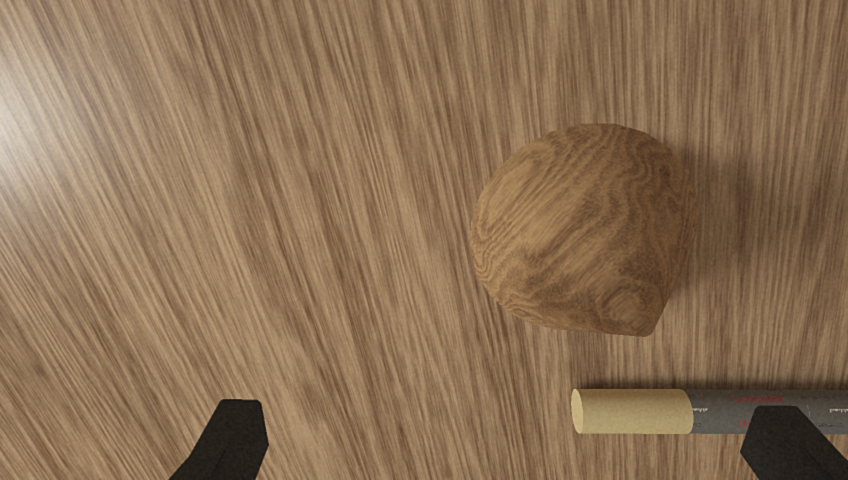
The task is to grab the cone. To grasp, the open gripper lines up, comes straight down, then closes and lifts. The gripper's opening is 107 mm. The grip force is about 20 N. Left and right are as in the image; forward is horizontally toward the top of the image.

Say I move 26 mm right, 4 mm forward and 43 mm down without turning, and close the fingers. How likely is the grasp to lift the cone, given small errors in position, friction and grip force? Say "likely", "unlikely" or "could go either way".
could go either way

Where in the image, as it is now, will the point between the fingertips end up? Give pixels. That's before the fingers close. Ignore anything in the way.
(574, 309)
